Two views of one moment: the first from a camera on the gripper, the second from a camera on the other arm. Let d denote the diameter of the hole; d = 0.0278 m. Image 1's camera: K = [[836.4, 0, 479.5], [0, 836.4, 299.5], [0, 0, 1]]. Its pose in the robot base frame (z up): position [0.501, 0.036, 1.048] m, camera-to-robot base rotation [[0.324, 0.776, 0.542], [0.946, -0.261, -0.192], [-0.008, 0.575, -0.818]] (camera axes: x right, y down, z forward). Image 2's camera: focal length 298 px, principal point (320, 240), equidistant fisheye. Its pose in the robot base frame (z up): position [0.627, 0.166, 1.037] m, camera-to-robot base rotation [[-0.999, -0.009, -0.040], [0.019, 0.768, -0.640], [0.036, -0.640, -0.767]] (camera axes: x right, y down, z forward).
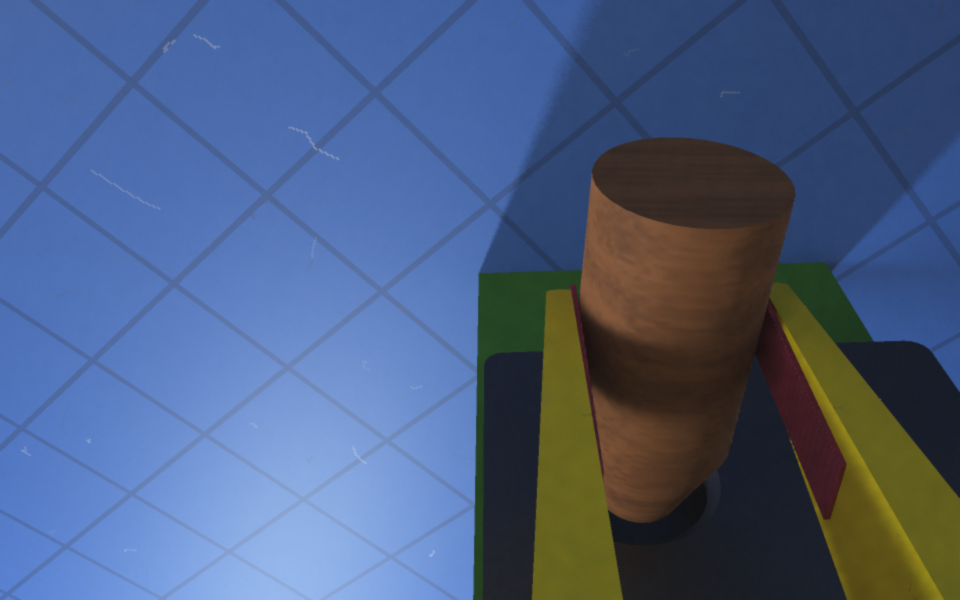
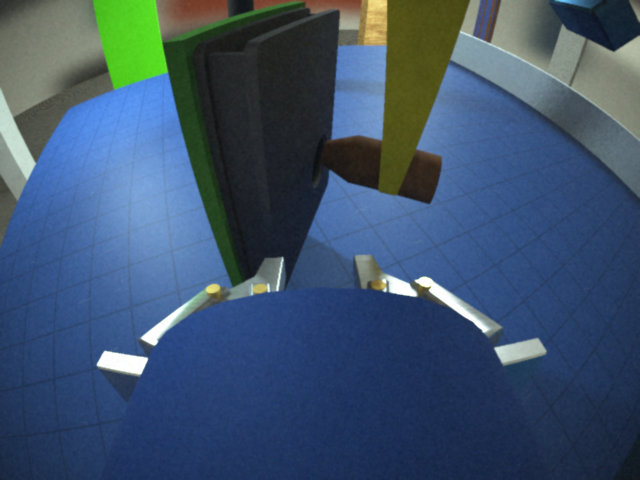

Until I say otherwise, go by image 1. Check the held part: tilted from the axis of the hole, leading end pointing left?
yes

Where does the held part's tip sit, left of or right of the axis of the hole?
right

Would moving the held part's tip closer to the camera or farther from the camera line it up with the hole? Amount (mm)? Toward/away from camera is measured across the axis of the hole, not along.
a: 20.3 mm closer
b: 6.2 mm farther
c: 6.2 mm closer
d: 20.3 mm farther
b
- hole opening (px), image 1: (633, 476)
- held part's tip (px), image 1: (636, 492)
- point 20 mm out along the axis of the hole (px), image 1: (640, 396)
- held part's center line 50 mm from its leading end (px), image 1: (678, 255)
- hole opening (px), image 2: (320, 161)
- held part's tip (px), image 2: (325, 152)
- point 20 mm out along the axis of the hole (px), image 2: (354, 167)
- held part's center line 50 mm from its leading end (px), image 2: (413, 174)
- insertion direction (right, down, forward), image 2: [-0.96, -0.23, 0.14]
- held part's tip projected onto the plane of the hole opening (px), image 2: (320, 151)
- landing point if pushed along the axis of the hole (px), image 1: (635, 502)
